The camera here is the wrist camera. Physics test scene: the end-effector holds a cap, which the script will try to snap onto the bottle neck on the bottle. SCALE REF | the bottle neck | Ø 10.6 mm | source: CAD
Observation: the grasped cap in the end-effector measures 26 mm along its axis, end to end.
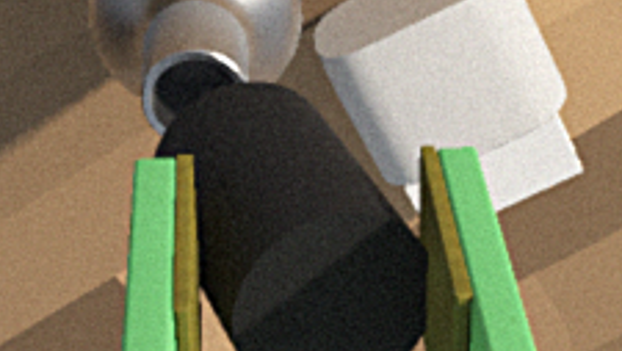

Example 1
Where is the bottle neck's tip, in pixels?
(195, 100)

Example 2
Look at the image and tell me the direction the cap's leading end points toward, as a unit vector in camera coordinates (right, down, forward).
[-0.36, -0.48, 0.80]

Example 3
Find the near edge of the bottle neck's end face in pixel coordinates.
(194, 50)

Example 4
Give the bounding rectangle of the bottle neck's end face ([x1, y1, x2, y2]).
[140, 50, 249, 148]

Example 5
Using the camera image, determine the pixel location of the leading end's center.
(242, 166)

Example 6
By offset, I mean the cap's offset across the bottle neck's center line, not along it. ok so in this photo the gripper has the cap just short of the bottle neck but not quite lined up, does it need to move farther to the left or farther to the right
farther to the left

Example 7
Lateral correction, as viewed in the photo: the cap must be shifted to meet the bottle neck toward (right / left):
Left

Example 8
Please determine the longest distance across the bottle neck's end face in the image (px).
109 px

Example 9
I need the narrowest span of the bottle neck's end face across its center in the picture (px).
97 px

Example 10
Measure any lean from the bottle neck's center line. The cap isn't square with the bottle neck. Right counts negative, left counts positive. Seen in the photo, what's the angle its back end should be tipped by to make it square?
15.5°

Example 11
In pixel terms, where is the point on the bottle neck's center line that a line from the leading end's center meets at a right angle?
(195, 169)

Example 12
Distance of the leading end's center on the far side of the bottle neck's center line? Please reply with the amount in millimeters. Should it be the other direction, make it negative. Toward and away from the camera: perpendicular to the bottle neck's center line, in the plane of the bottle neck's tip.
-0.2

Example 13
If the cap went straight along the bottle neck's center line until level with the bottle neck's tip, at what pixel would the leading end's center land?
(239, 98)

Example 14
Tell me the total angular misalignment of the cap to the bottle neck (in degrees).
15.5°
